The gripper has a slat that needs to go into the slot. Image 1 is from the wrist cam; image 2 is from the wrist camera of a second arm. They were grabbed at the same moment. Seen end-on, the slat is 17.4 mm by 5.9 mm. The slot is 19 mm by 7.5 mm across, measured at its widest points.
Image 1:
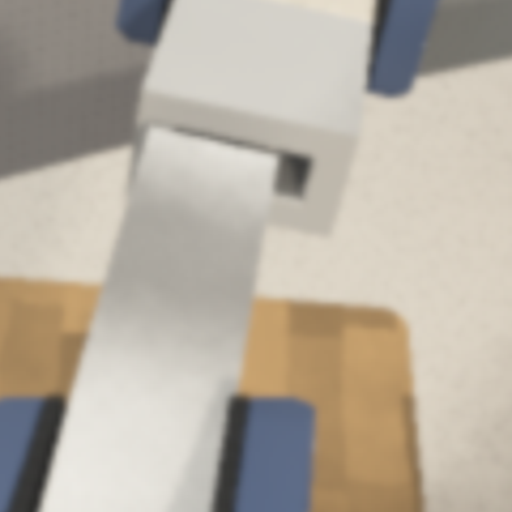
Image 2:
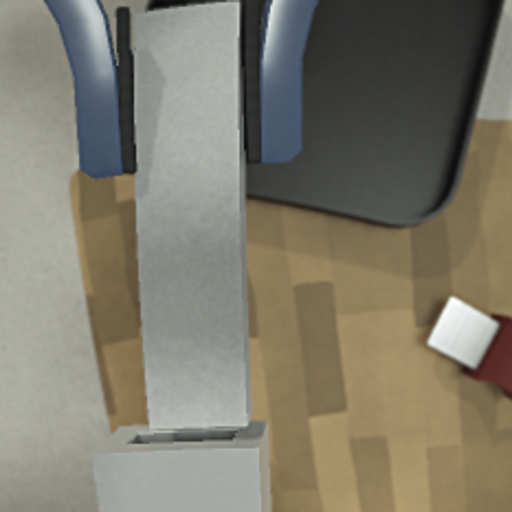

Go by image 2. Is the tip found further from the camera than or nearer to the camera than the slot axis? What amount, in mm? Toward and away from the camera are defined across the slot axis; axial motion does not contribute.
Nearer, 3.1 mm
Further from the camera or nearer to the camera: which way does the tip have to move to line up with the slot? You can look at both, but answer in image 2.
Further
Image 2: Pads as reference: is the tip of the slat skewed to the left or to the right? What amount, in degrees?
Left, 2°
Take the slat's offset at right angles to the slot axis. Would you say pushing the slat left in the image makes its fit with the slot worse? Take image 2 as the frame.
No
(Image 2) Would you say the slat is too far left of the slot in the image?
No
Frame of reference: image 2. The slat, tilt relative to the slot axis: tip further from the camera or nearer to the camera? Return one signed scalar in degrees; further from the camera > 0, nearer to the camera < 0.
-2
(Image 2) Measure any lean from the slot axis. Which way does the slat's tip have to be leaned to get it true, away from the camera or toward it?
Away
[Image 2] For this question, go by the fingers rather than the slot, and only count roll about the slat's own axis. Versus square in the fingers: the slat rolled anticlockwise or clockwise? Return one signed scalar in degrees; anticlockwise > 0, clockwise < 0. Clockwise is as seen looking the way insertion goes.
-16
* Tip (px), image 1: (210, 157)
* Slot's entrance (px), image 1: (239, 166)
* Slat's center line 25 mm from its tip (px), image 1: (180, 284)
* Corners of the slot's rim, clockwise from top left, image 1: (175, 129), (312, 159), (301, 201), (167, 173)
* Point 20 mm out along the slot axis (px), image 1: (218, 260)
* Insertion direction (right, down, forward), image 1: [0.02, -0.71, 0.70]
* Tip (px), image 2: (201, 424)
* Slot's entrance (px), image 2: (183, 435)
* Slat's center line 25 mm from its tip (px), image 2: (193, 283)
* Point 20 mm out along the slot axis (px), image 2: (175, 327)
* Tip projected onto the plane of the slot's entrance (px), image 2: (202, 438)
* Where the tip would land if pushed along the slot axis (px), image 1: (213, 146)
